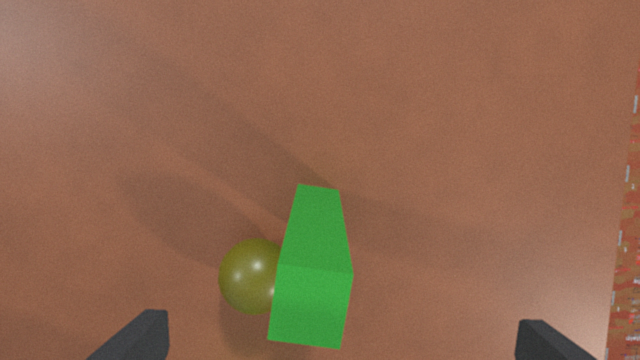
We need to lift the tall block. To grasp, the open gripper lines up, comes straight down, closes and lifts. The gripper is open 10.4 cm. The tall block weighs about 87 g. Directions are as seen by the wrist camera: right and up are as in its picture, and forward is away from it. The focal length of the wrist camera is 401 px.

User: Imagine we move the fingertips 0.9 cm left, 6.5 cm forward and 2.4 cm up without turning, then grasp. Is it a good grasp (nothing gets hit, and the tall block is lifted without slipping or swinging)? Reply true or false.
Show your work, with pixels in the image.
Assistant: Open fingertips: (201, 223) and (427, 229)
Their height above the table: 7.6 cm
Way in: clear.
The fingers overlap it by 4.7 cm from their tips.
Width at the pads: 2.7 cm
Once gripped, the pads press on it head-on.
Weight: about 87 g
Center of mass: (313, 243), 1.3 cm horizontally from the middle of where it's gripped
The pads can hold that.
Answer: true

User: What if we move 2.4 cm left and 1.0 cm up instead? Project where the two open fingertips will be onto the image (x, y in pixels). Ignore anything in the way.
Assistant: (90, 294) and (438, 304)

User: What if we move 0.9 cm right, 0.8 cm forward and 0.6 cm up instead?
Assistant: (206, 298) and (531, 307)
